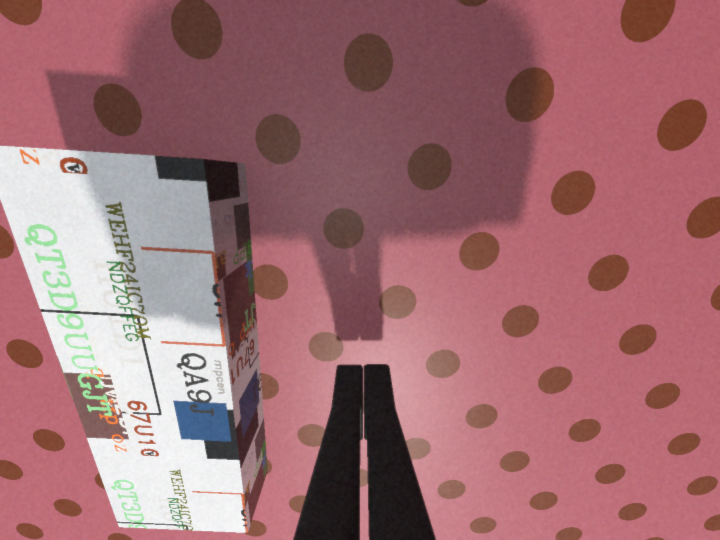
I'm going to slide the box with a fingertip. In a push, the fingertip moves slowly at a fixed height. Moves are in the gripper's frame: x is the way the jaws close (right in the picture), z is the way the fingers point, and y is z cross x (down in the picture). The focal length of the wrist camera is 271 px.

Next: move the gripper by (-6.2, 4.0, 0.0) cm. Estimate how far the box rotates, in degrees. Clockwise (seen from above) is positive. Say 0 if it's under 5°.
21
